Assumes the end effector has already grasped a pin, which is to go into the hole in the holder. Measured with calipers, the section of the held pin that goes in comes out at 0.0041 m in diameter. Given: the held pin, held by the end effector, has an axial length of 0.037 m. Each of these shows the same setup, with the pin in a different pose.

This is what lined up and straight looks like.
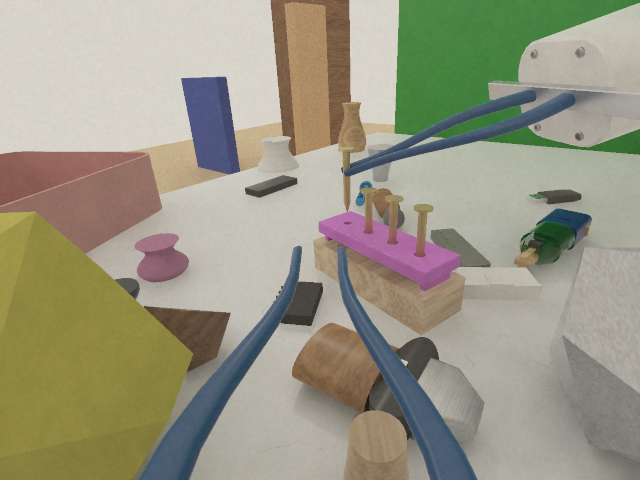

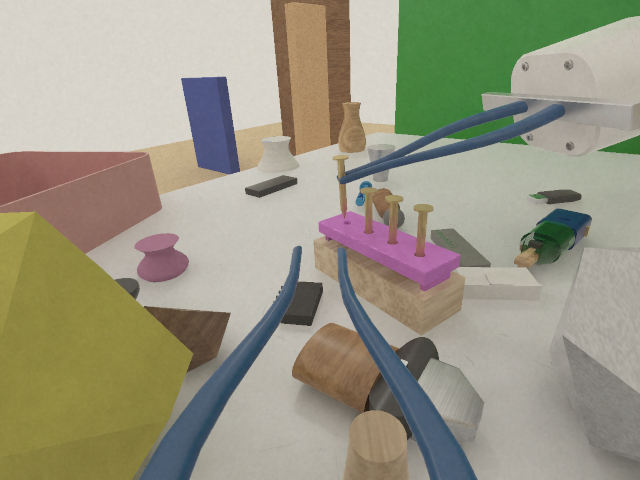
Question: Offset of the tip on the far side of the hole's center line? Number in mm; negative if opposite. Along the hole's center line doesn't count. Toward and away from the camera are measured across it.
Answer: 2.0
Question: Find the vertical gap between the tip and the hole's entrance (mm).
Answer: 2.1

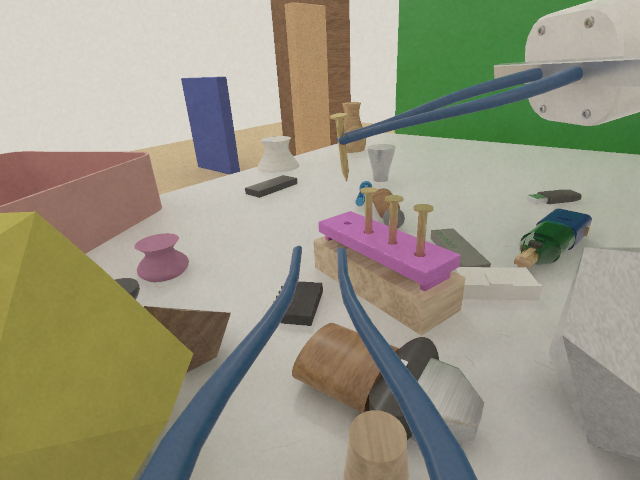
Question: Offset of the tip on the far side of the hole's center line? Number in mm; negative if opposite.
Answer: 1.5
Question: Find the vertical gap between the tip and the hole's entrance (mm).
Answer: 25.0
